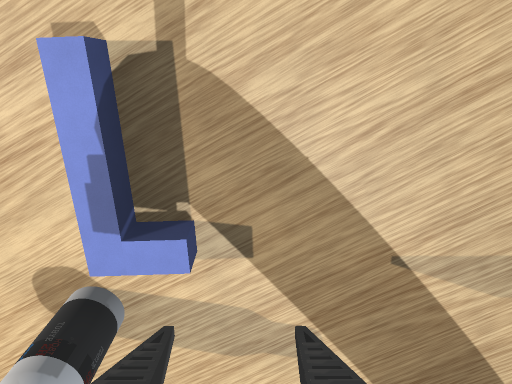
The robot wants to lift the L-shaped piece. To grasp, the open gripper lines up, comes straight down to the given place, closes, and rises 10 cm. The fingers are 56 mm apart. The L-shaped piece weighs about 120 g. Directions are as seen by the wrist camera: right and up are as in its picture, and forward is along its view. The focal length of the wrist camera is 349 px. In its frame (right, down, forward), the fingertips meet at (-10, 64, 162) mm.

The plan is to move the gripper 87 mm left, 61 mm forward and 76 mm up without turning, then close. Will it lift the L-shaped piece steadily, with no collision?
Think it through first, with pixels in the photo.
Open fingertips: (60, 174) and (148, 174)
Their height above the table: 10 mm
Way in: clear.
The fingers overlap it by 19 mm from their tips.
Width at the pads: 24 mm
Once gripped, the pads press on it head-on.
Weight: about 120 g
Center of mass: (113, 183), 8 mm horizontally from the middle of where it's gripped
The pads can hold that.
Answer: Yes.

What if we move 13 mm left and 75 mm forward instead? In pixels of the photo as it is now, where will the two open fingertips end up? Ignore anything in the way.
(180, 287) and (263, 287)

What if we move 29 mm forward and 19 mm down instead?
(186, 345) and (289, 344)

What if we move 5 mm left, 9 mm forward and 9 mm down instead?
(168, 343) and (283, 342)
